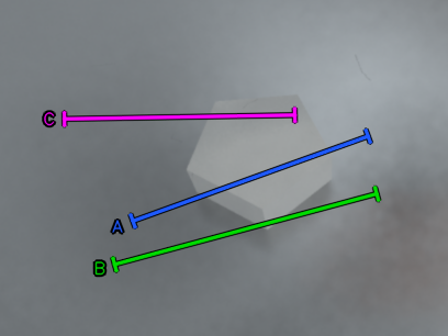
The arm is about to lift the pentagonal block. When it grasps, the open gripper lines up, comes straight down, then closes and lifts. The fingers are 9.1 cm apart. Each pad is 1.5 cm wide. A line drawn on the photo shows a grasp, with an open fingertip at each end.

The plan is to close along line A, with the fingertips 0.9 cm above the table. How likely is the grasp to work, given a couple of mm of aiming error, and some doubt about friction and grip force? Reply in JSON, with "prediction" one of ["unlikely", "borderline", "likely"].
{"prediction": "likely"}
